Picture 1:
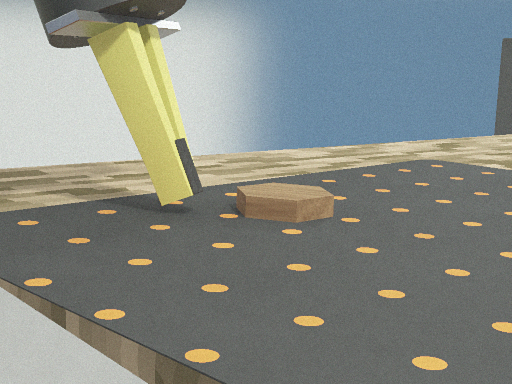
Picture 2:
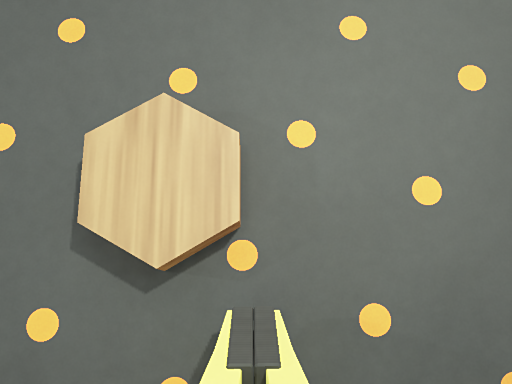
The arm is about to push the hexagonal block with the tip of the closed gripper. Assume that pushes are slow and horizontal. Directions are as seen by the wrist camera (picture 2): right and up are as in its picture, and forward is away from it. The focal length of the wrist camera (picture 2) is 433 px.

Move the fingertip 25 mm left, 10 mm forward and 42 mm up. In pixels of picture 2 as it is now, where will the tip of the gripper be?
[179, 208]

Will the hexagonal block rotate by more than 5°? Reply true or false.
false

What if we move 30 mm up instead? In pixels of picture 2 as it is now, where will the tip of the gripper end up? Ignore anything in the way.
[253, 245]
